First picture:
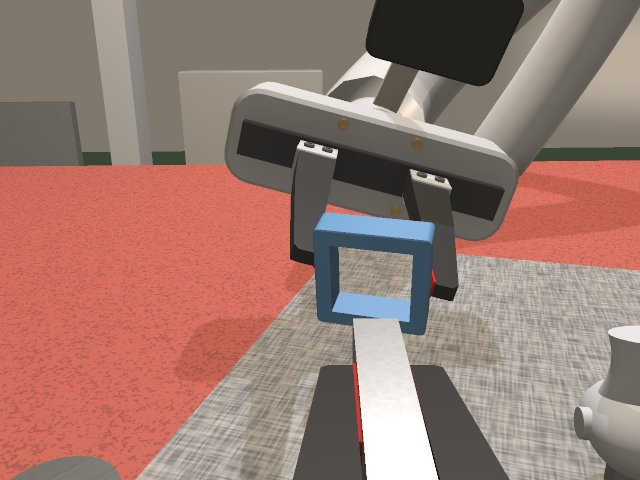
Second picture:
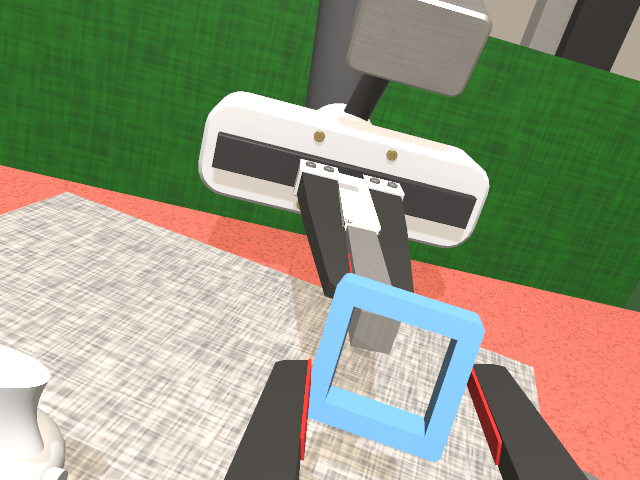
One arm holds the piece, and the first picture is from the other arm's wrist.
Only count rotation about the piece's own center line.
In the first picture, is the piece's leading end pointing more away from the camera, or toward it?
Toward

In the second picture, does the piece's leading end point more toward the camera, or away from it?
Away

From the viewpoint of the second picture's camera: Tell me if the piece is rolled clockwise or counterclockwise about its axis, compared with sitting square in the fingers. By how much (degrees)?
Clockwise, 15°

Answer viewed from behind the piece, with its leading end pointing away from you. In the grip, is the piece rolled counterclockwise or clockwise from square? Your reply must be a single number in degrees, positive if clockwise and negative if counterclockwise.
15
